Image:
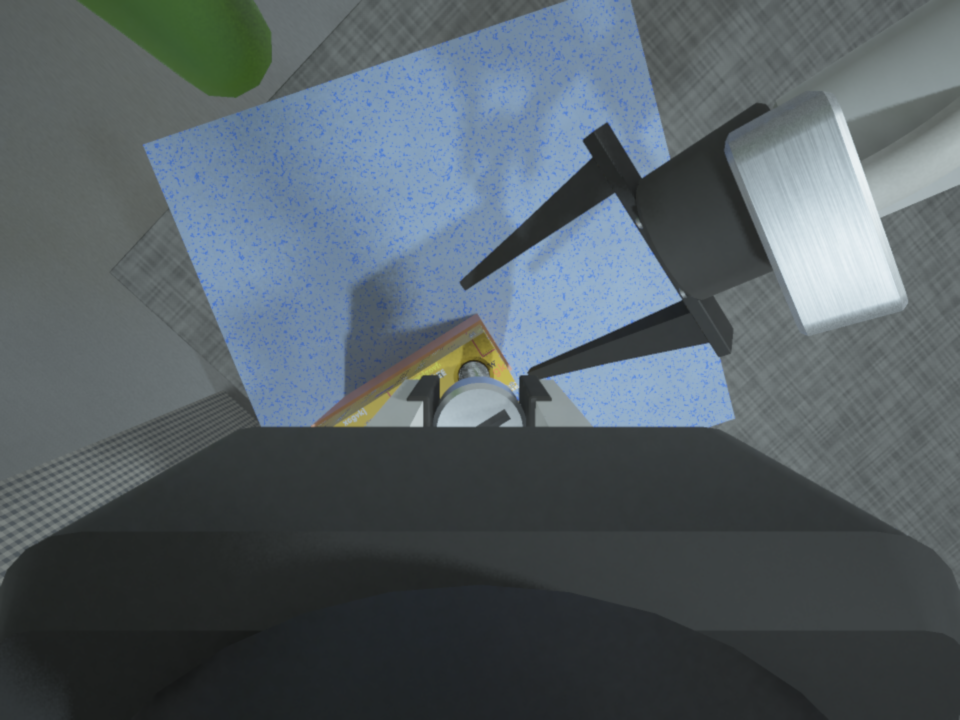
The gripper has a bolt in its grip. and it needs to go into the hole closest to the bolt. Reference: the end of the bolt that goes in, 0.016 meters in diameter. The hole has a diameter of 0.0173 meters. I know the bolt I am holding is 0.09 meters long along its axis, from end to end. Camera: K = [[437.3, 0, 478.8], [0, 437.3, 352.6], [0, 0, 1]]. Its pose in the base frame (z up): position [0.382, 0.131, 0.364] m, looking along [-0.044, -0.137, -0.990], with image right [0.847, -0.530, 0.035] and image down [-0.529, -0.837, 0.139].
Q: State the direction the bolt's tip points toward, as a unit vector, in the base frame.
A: [0.00, 0.00, -1.00]

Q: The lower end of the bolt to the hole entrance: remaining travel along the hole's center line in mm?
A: Unclear when looking along the axis: roughly 0 to 14 mm. A side view would settle it.

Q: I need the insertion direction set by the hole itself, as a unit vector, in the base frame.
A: [0.00, 0.00, -1.00]

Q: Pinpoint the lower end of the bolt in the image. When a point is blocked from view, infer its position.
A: (474, 376)

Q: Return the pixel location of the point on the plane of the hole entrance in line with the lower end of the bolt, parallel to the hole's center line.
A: (473, 375)

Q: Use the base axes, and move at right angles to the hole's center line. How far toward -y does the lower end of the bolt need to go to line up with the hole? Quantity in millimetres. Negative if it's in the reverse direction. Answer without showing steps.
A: 0.3

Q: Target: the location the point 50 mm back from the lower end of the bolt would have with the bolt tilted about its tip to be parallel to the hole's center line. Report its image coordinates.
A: (476, 399)

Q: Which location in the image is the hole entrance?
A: (473, 376)

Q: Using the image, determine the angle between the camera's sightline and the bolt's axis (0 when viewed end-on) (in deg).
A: 11°

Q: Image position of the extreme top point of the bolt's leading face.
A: (473, 362)

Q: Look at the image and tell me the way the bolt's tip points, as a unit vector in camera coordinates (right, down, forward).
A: [-0.03, -0.14, 0.99]

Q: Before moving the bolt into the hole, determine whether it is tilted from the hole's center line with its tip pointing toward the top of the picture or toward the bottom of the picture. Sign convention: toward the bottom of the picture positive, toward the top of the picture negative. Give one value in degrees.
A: 0
